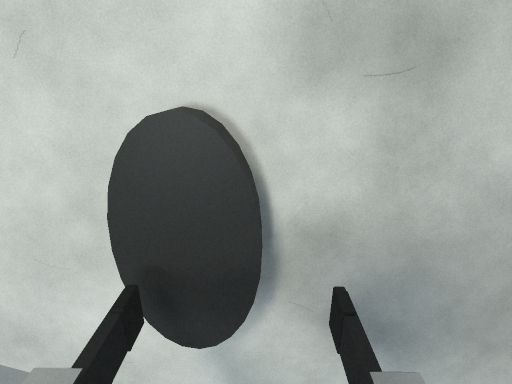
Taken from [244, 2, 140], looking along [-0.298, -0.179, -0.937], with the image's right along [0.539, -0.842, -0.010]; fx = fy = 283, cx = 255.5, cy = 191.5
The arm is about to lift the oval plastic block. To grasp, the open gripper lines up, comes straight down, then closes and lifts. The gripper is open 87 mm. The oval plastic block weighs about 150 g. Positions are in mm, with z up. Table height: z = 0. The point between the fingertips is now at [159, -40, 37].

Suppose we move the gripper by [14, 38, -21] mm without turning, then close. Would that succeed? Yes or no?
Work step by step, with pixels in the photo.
Open fingertips: [100, 220] and [276, 221]
Their height above the table: 15 mm
Way in: clear.
The fingers overlap it by 7 mm from their tips.
Width at the pads: 72 mm
Once gripped, the pads press on it about 5° from head-on.
Weight: about 150 g
Center of mass: [191, 237], 12 mm horizontally from the middle of where it's gripped
The pads can hold that.
Answer: Yes

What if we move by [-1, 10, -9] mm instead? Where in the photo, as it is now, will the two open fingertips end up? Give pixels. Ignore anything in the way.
[128, 283] and [307, 284]

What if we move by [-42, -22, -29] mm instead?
[164, 331] and [305, 332]

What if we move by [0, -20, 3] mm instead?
[178, 326] and [366, 328]
